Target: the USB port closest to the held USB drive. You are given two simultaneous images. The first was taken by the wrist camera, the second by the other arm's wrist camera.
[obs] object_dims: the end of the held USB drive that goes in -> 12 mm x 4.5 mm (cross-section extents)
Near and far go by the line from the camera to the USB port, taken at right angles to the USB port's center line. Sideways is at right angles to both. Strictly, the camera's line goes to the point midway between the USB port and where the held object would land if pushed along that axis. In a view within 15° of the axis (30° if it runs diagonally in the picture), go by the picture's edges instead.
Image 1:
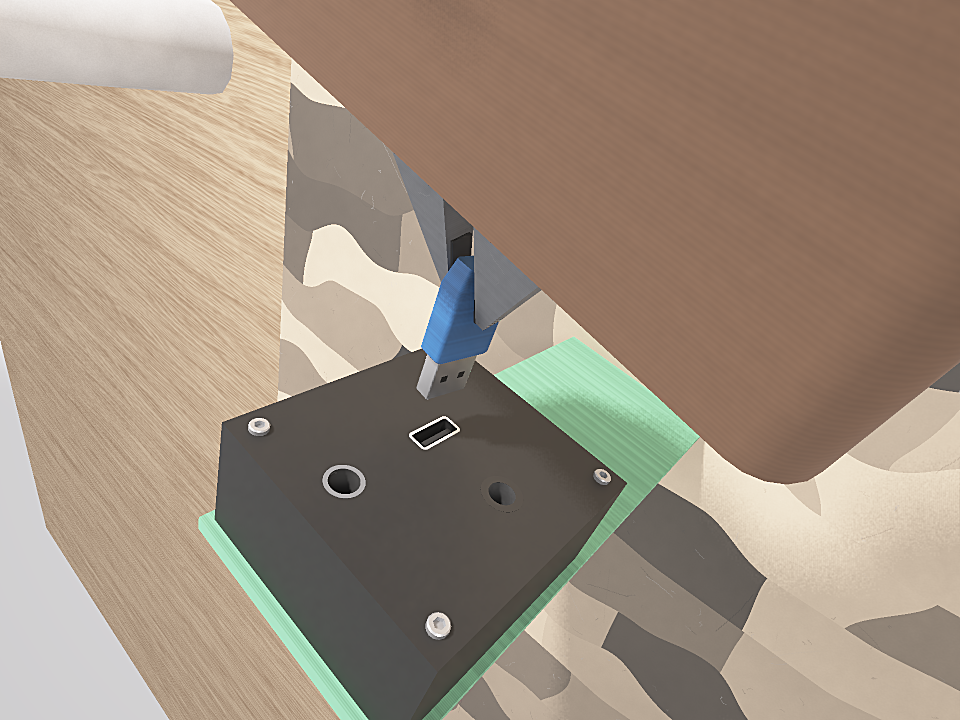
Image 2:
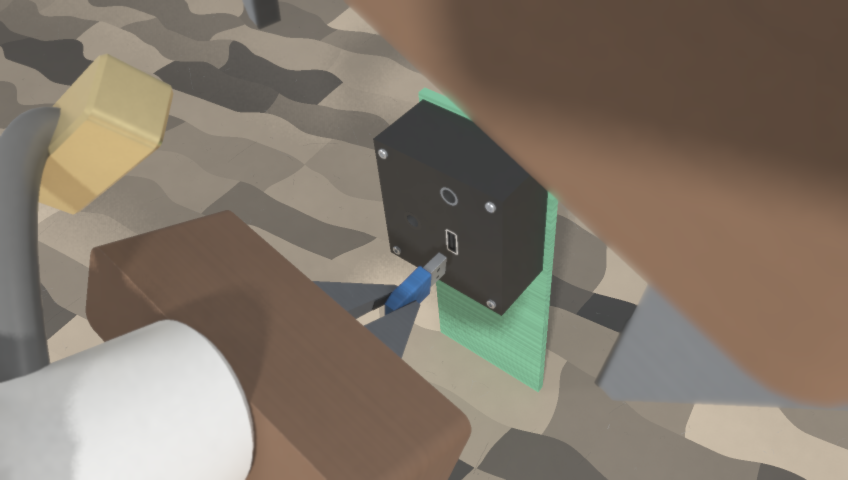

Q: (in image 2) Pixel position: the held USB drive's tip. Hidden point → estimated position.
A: [442, 262]

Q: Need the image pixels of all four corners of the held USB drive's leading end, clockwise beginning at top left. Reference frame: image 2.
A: [438, 251], [447, 257], [445, 273], [437, 267]

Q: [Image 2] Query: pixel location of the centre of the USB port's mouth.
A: [451, 242]

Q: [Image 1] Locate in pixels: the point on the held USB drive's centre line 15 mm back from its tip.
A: [458, 339]

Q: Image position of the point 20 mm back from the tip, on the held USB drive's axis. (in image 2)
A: [413, 291]

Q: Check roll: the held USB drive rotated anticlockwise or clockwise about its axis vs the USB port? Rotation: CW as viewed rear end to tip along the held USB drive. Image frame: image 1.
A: clockwise

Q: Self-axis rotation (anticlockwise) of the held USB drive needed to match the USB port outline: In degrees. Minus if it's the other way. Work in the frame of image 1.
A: 8

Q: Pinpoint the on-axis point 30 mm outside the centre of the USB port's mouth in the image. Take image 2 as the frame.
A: [408, 284]

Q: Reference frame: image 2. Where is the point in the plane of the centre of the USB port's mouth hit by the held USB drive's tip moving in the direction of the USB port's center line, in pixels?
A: [458, 246]

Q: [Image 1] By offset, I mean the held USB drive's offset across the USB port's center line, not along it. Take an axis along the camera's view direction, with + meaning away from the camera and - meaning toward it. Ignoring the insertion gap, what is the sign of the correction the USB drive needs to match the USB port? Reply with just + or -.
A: -

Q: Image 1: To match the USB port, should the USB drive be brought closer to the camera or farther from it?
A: Closer

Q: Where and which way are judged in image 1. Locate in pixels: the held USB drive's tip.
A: [440, 388]

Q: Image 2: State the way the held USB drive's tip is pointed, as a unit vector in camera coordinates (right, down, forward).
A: [0.63, -0.60, 0.50]

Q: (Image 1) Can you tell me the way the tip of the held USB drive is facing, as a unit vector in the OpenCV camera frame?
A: [-0.31, 0.77, 0.55]

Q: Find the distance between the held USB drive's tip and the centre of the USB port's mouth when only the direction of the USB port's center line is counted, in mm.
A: 12 mm

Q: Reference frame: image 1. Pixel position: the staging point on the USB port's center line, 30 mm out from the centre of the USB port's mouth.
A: [470, 337]

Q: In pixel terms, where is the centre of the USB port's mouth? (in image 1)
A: [435, 432]

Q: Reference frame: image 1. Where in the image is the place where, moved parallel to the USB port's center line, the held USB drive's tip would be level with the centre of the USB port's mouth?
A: [428, 422]

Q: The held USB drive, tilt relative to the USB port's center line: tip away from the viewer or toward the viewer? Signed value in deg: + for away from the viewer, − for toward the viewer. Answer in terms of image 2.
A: 0
